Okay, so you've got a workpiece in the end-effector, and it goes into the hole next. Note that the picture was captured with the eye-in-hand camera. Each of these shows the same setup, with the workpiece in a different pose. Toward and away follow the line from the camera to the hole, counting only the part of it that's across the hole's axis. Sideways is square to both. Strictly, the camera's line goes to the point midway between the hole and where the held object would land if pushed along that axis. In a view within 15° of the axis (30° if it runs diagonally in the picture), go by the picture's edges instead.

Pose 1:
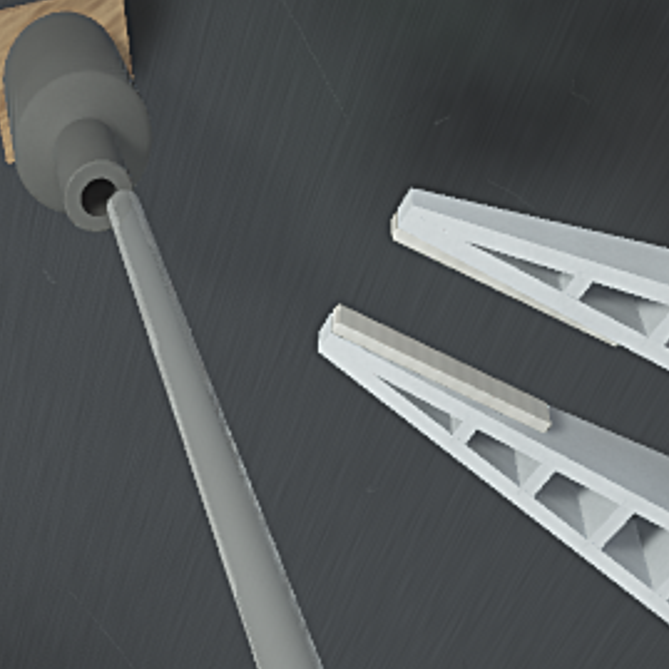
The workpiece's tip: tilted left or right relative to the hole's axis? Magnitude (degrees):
0°

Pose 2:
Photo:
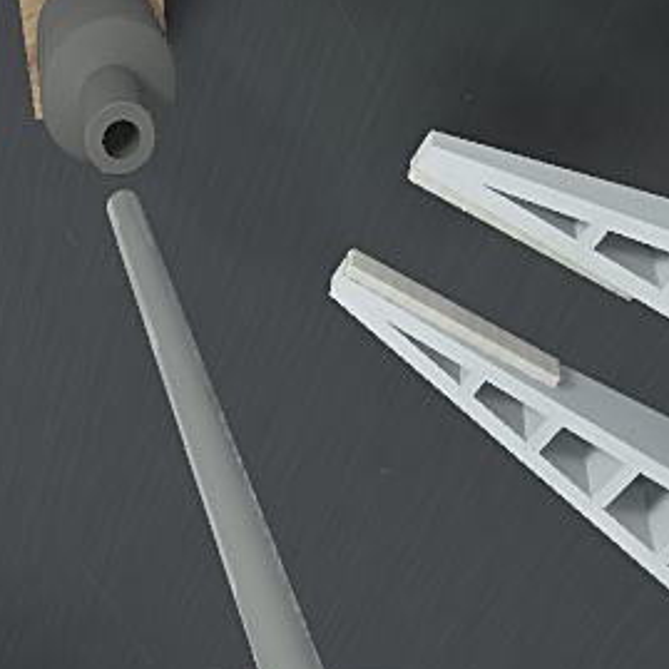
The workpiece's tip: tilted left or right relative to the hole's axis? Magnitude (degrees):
3° left

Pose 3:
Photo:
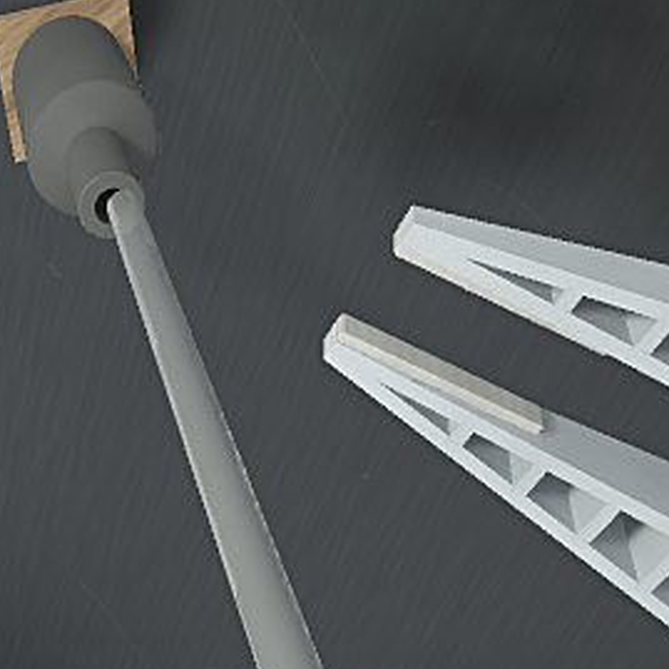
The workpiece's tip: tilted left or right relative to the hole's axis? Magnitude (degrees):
0°

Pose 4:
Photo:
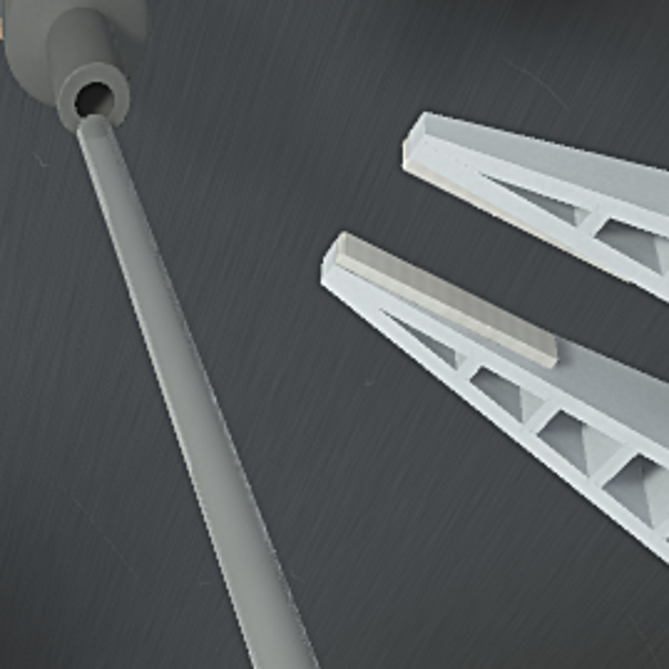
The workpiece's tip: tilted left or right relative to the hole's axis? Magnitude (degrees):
2° left

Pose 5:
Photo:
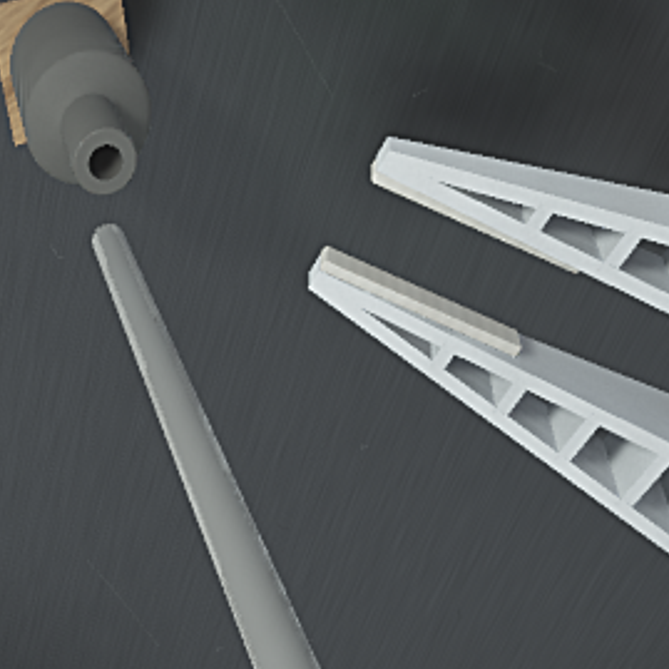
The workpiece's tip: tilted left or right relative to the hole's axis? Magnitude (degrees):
1° left
